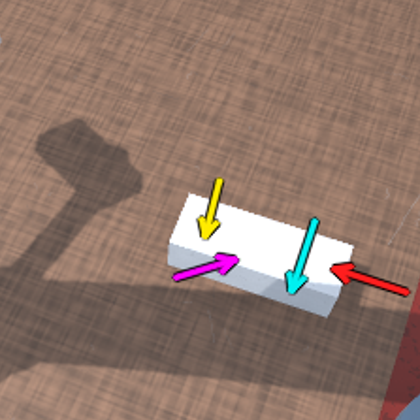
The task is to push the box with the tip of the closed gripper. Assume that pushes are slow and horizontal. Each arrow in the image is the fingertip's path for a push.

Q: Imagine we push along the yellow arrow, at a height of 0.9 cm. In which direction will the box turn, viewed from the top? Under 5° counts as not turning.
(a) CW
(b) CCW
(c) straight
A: b
